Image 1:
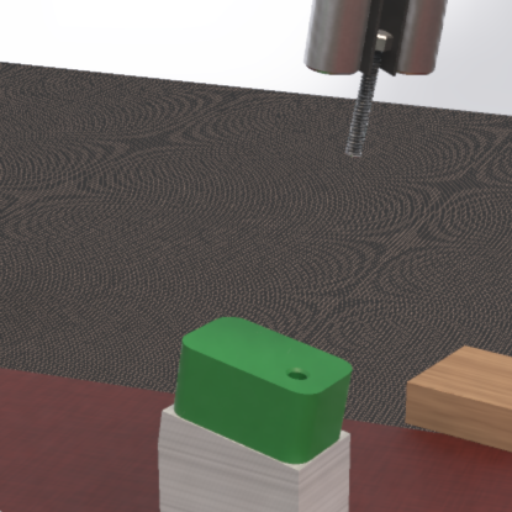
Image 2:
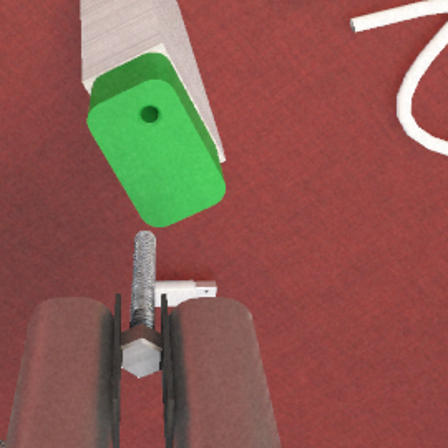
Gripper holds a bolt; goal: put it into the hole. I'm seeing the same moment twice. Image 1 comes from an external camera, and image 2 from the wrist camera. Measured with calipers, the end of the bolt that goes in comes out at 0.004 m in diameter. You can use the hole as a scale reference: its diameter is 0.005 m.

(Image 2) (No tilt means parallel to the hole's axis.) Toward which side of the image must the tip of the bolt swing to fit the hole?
Left
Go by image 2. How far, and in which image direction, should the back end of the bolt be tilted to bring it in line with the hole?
2° to the right
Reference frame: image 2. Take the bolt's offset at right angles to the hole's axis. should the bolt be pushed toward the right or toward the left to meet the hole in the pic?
toward the right
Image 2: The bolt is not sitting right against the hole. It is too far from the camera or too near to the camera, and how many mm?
Too near to the camera, by 5 mm.
